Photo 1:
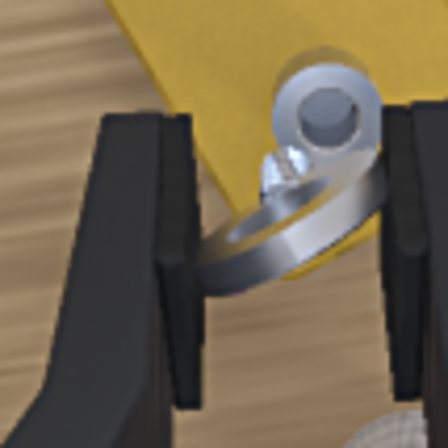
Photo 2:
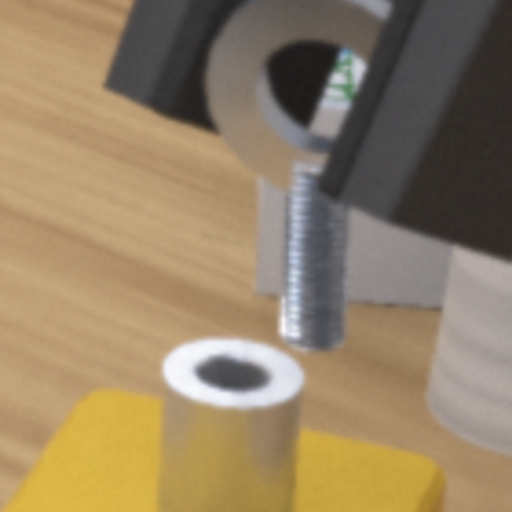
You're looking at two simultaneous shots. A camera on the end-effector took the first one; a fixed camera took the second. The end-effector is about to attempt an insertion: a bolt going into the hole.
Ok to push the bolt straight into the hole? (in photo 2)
No. Shift the bolt 6 mm to the left. Then push it straight in.
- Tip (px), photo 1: [287, 173]
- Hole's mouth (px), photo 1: [328, 120]
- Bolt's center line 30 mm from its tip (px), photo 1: [291, 247]
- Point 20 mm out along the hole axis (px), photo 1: [338, 165]
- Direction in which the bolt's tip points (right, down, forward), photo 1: [-0.01, -0.07, 1.00]
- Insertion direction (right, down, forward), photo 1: [-0.01, -0.12, 0.99]
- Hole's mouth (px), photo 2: [233, 372]
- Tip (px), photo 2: [313, 338]
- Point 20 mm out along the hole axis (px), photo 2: [248, 143]
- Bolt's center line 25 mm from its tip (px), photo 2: [324, 51]
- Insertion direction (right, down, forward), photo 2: [0.01, 0.93, 0.38]
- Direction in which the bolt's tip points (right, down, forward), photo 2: [0.05, 0.92, 0.40]
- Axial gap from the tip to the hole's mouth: 3 mm
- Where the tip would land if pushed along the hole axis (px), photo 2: [310, 377]
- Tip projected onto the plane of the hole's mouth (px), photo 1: [286, 165]
